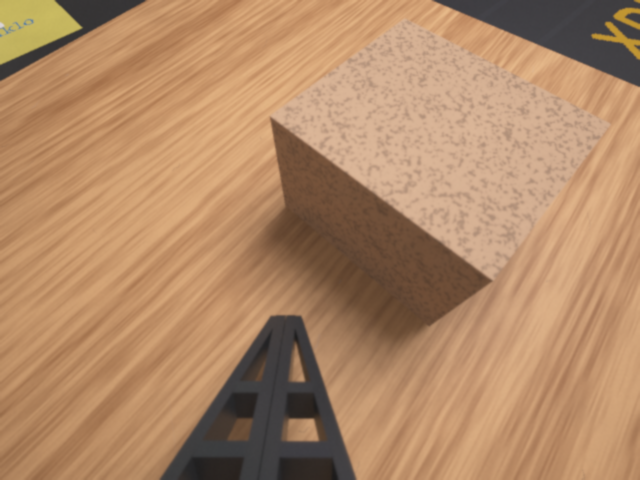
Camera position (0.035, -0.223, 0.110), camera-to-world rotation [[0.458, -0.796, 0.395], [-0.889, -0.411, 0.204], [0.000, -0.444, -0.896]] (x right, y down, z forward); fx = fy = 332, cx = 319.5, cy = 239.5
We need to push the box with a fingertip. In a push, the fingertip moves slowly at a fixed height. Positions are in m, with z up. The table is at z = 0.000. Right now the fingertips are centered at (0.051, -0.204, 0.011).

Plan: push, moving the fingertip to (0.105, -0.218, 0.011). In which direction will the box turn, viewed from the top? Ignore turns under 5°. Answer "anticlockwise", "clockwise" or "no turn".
no turn
